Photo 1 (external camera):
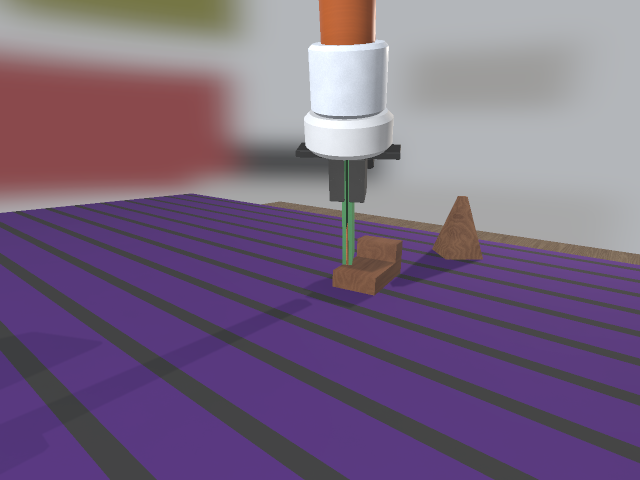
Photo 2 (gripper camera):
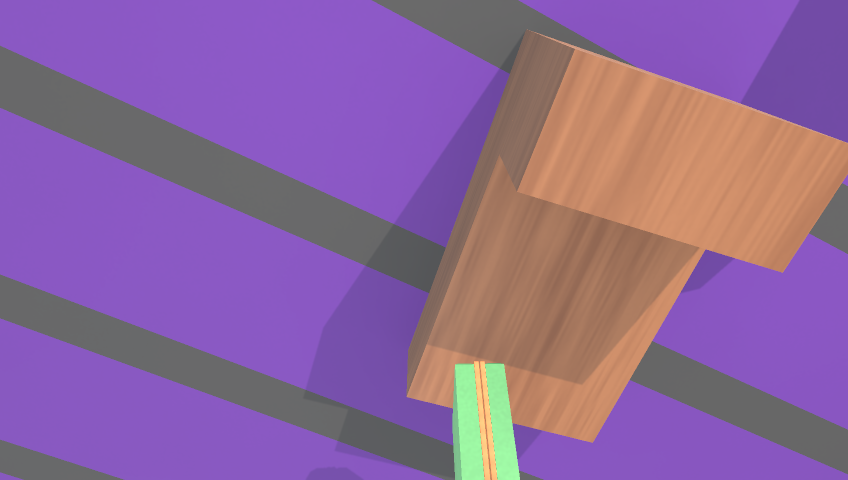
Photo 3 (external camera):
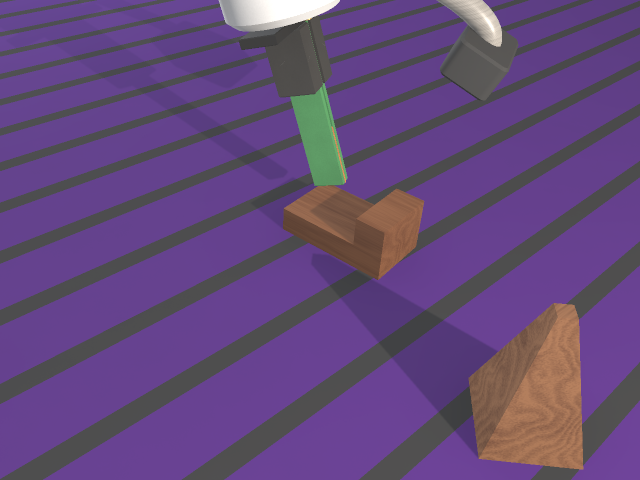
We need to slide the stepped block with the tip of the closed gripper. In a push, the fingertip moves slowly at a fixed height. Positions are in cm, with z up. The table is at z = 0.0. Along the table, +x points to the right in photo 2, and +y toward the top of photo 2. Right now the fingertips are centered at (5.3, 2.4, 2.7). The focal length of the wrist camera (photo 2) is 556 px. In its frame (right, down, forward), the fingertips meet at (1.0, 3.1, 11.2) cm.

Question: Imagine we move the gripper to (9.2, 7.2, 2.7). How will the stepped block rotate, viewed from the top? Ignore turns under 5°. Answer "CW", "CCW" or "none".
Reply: none

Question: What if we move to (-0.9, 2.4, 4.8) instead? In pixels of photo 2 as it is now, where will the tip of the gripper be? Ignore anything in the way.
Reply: (114, 475)

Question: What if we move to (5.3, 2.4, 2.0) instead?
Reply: (473, 369)

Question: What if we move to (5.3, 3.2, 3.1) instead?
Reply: (479, 370)

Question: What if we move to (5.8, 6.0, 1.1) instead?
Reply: (500, 192)

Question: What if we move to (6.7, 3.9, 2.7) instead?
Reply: (552, 325)

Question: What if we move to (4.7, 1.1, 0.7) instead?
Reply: (441, 378)
